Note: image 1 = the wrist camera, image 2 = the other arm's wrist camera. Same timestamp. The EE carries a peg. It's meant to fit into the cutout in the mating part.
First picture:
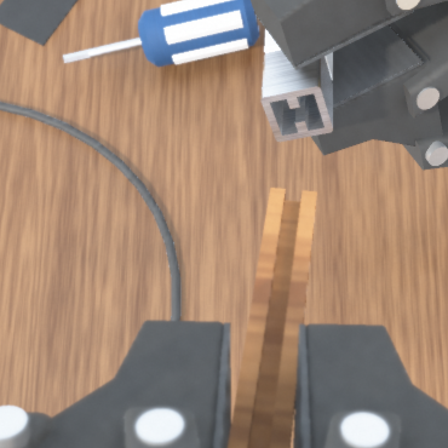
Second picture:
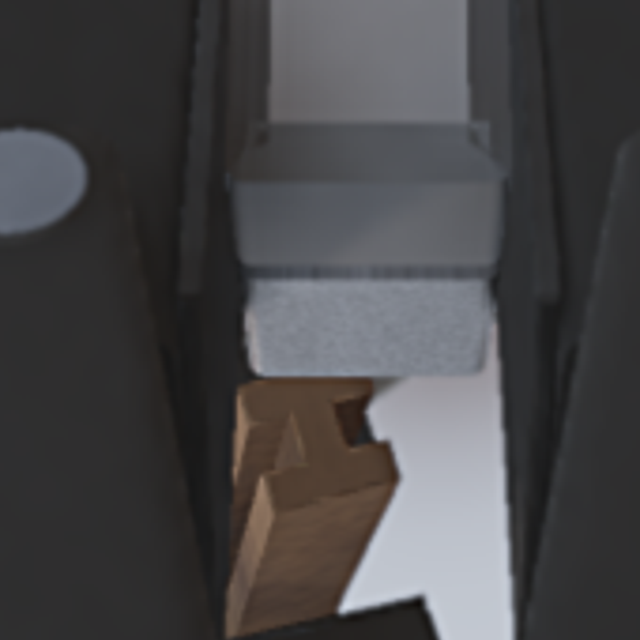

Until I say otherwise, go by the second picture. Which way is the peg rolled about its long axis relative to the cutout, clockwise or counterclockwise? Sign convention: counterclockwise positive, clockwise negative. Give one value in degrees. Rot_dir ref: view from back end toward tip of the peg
-17

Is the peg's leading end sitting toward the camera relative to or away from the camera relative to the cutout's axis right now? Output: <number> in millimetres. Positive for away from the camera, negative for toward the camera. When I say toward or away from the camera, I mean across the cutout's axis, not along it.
-0.4

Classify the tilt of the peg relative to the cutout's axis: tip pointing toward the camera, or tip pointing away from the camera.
toward

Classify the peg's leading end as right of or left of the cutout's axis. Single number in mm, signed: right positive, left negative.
-2.6

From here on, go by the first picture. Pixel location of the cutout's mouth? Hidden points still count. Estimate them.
[297, 115]

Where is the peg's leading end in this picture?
[292, 206]

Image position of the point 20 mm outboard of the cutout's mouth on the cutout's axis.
[294, 199]

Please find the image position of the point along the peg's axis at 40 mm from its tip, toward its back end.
[263, 424]

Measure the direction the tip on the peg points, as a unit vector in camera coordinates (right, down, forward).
[0.10, -0.74, 0.67]

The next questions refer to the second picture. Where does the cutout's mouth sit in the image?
[368, 261]

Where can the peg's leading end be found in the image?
[319, 431]

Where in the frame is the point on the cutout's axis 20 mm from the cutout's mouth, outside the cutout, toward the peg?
[368, 399]

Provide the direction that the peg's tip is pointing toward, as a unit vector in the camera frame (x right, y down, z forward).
[0.10, -0.46, -0.88]

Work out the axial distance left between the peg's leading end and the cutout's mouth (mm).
23.9 mm

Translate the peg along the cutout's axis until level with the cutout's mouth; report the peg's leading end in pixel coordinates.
[310, 273]

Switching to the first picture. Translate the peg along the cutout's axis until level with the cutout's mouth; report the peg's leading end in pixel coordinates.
[296, 103]

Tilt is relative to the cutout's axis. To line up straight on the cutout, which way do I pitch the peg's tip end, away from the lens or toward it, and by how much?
Toward the lens, 5°

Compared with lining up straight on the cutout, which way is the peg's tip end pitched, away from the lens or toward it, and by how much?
Away from the lens, 5°

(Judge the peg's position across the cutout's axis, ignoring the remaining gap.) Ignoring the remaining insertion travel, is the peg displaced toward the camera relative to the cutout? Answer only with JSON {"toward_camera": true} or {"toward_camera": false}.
{"toward_camera": true}

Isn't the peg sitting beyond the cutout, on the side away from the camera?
No
